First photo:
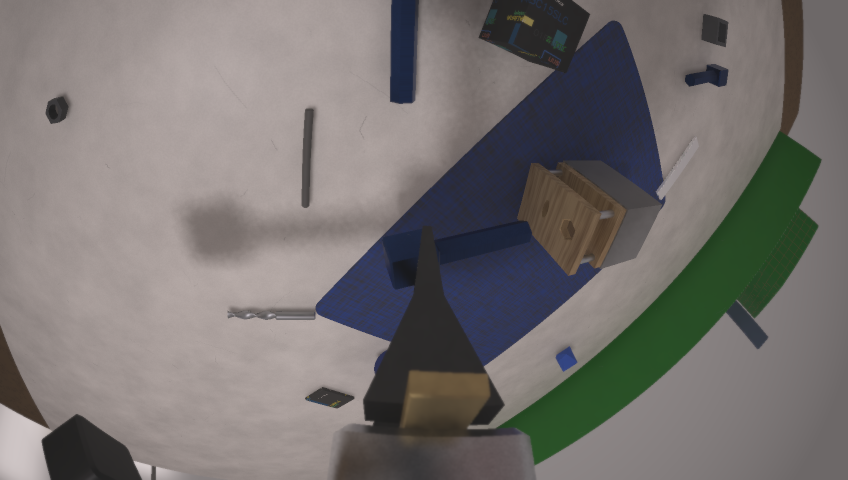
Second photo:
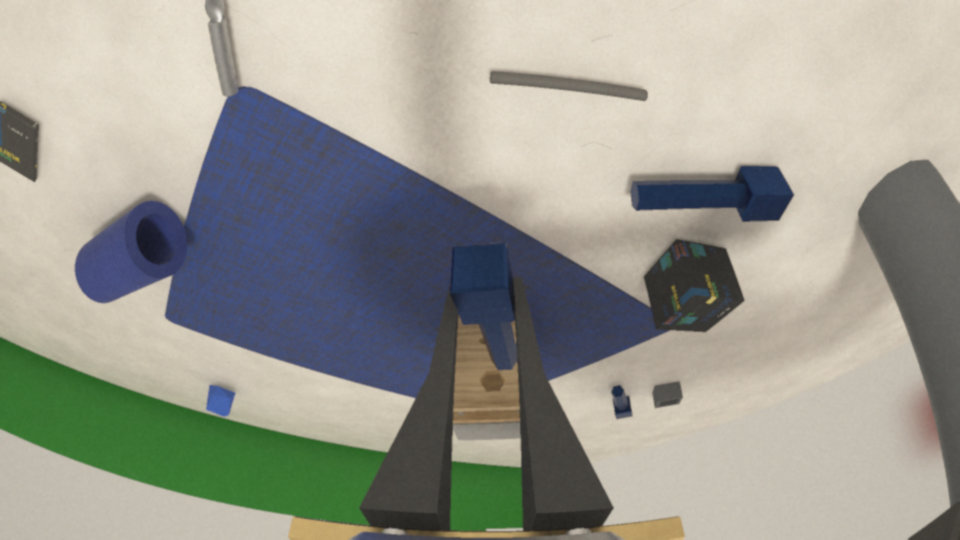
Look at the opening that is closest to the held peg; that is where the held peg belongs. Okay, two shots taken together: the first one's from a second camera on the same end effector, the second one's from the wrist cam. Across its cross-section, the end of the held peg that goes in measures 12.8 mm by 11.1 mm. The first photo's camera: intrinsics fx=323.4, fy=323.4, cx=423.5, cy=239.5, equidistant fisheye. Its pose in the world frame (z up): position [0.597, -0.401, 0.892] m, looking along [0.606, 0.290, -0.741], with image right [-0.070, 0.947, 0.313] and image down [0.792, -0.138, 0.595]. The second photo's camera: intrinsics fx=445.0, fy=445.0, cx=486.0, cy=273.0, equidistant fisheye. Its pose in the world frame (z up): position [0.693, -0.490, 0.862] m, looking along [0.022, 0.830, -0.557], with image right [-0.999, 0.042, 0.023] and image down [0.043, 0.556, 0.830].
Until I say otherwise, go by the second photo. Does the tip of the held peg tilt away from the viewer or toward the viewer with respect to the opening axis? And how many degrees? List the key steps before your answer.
If it were straight, the held peg would be seen about 23° from end-on
It's seen about 24° from end-on
Its back end leans 24 - 23 = 1° away from the viewer, so its tip points toward the viewer
Answer: 1° toward
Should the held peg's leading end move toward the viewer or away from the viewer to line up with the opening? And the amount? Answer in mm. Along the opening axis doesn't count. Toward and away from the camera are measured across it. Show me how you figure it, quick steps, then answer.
The second photo: tip at (504, 358), opening at (492, 380)
The first photo: tip at (525, 230), opening at (567, 229)
Let g be the gap along the axis, d the offset away from the second photo's camera, and s the offset to the right in the second photo
s ≈ 6.5 mm
In the second photo it looks 9.4 mm out along the axis: 0.34 g + 0.94 d - 0.04 s = 9.4
In the first photo it looks 22.2 mm out along the axis: 0.74 g + 0.51 d - 0.44 s = 22.2
Solving: g = 35.7 mm, d = -2.6 mm
Answer: 2.6 mm away
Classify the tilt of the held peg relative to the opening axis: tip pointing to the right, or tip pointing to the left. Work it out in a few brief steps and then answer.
Tip at (504, 358)
50 mm back along its center line: (489, 304)
If it were straight, that would be at (503, 304)
The difference has a component of 14.3 px to the left
At about 2.78 px/mm, that's 14.3 / 2.78 = 5.1 mm
Its back end leans asin(5.1 / 50) = 6° that way, so its tip points to the right
Answer: right
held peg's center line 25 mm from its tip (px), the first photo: (484, 241)
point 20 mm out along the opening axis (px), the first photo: (542, 234)
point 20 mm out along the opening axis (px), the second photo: (491, 366)
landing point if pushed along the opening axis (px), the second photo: (505, 384)
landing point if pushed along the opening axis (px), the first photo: (573, 223)
